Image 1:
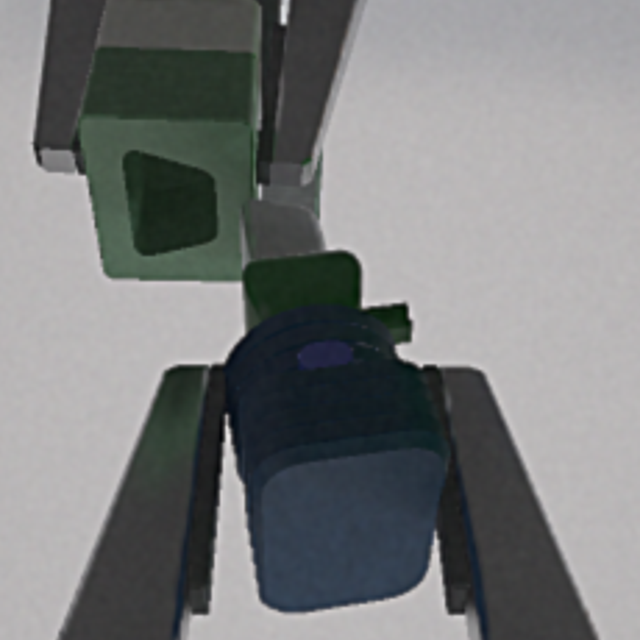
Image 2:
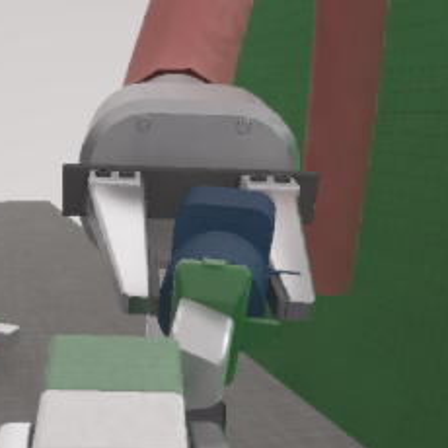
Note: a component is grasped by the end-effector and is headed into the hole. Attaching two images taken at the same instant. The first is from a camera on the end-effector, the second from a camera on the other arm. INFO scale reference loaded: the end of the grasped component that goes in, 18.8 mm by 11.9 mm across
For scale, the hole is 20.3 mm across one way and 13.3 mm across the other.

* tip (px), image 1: x=277, y=235
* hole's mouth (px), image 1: x=172, y=206
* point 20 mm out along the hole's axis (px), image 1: x=160, y=301
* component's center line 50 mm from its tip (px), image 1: x=341, y=501
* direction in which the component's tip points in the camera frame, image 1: [-0.19, -0.77, 0.61]
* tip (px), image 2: x=193, y=383
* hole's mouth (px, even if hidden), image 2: x=113, y=401
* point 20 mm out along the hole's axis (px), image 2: x=115, y=347
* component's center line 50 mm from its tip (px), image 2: x=219, y=267
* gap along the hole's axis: 1 mm
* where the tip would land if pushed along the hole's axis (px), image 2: x=193, y=386
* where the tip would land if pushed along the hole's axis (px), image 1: x=277, y=231
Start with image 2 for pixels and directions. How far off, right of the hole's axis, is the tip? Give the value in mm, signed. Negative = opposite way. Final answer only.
16
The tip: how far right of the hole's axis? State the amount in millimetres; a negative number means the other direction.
16
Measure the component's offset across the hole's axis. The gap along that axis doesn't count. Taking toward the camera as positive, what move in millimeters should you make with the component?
-3 mm
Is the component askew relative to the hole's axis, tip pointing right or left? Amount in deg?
left, 10.4°
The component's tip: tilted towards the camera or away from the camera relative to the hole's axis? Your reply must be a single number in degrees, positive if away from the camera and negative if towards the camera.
-0.9
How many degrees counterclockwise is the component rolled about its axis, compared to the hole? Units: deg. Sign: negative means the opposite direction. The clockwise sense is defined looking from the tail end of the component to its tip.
1.0
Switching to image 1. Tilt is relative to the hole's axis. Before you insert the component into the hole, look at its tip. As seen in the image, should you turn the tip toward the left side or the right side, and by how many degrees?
The right side, 10.3 degrees
